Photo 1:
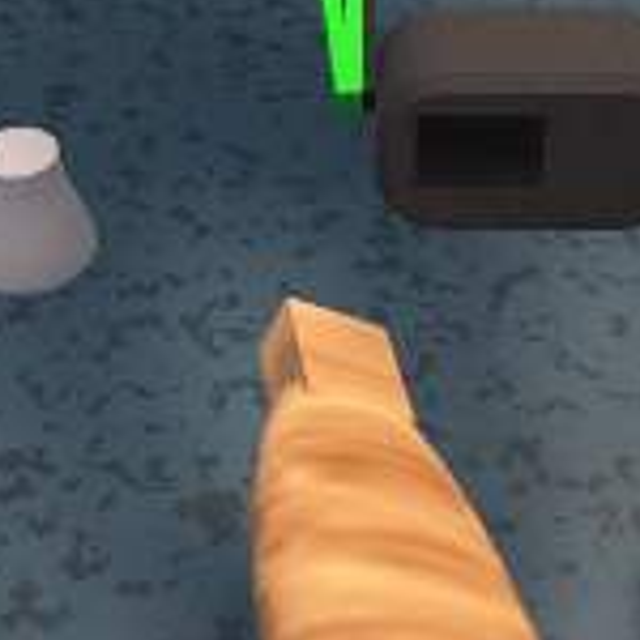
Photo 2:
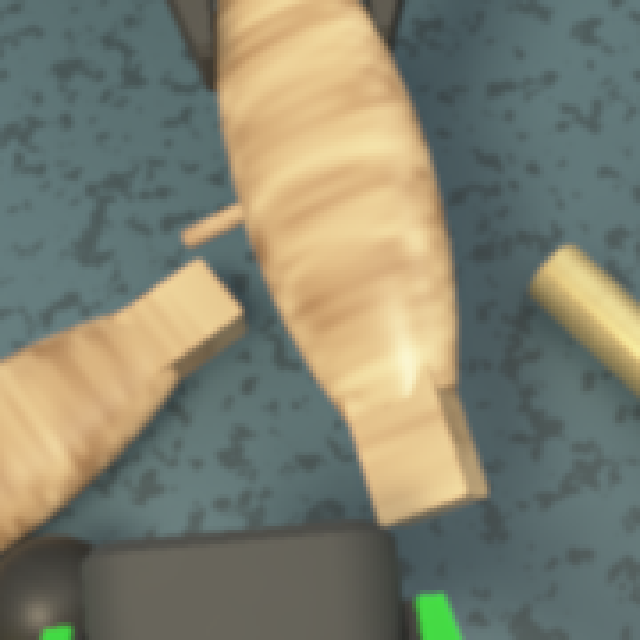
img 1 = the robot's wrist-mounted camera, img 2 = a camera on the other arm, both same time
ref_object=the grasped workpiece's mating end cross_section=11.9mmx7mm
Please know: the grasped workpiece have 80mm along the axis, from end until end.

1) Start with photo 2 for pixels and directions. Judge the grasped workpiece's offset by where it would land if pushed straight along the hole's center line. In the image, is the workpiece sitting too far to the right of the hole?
Yes

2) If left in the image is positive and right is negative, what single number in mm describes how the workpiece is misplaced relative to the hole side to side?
-16.4 mm

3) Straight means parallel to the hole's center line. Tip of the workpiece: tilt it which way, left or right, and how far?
11° to the left

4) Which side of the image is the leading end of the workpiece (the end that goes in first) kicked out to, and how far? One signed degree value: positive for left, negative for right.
-11°

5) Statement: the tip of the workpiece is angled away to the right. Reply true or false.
true

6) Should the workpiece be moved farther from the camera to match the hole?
No
